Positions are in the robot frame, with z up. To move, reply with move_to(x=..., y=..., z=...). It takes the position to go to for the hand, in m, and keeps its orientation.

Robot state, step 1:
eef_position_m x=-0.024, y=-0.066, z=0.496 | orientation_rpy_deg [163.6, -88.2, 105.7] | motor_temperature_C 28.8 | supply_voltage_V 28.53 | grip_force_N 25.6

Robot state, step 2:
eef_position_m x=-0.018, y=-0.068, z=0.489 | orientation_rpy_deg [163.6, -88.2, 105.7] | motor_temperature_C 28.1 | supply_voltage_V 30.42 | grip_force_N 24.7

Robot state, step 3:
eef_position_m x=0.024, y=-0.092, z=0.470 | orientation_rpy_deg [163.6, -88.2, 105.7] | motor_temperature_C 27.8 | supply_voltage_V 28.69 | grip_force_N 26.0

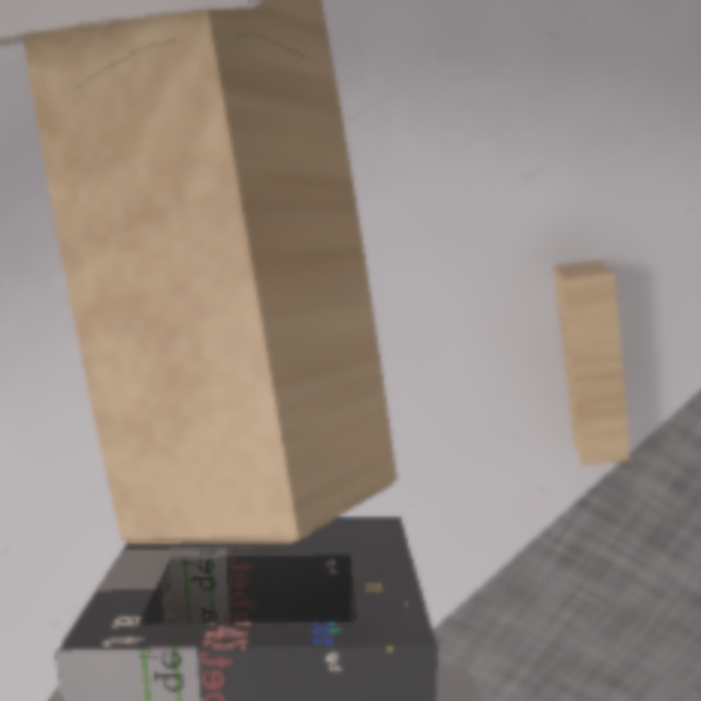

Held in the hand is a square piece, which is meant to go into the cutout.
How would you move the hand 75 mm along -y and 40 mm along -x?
move_to(x=-0.016, y=-0.167, z=0.470)
